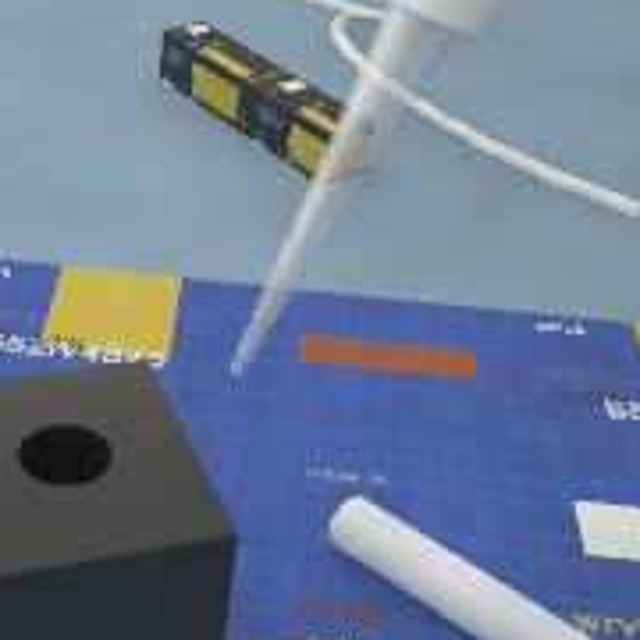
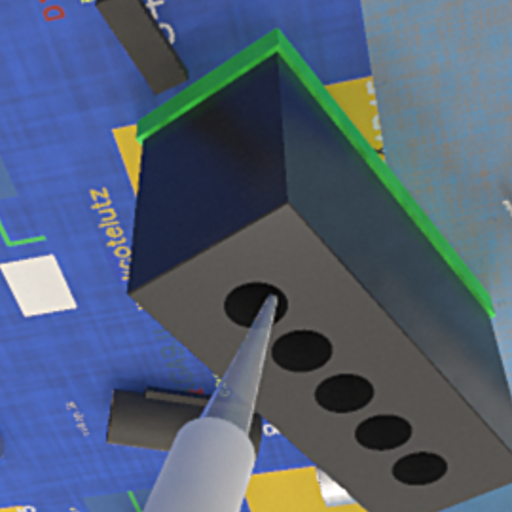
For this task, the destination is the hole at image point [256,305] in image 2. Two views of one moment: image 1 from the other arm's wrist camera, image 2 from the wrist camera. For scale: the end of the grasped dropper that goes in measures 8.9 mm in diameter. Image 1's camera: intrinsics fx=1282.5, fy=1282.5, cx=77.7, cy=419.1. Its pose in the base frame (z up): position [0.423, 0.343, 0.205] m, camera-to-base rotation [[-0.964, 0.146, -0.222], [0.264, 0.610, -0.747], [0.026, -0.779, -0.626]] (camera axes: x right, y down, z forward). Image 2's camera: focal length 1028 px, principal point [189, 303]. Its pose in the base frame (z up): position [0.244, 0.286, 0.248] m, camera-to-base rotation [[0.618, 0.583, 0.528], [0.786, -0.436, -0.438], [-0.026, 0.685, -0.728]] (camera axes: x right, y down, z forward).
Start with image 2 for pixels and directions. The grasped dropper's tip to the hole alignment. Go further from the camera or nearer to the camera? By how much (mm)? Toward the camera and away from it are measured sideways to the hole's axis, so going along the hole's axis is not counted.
25.9 mm further
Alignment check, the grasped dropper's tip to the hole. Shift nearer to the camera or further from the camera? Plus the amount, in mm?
25.9 mm further
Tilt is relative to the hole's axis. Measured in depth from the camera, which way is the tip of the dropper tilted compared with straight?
Away from the camera
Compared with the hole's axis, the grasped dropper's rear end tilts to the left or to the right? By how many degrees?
11 degrees left
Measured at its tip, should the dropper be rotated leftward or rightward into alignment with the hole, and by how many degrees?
Leftward, 11°
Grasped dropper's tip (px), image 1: [235, 372]
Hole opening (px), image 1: [65, 454]
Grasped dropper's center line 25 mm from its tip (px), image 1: [316, 220]
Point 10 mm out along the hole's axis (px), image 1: [66, 405]
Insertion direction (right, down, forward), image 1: [-0.03, 0.78, 0.63]
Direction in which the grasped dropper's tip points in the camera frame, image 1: [-0.36, 0.78, 0.52]
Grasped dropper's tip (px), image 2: [272, 299]
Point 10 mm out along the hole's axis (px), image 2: [256, 336]
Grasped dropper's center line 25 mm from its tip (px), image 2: [249, 359]
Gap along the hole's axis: 25.6 mm
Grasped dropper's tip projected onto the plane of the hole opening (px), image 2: [268, 218]
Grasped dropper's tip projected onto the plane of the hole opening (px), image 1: [217, 506]
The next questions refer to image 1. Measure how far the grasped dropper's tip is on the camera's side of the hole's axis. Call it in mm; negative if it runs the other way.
9.5
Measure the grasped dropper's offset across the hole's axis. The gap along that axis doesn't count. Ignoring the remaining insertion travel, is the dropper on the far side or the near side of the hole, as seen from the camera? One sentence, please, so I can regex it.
It is on the near side.
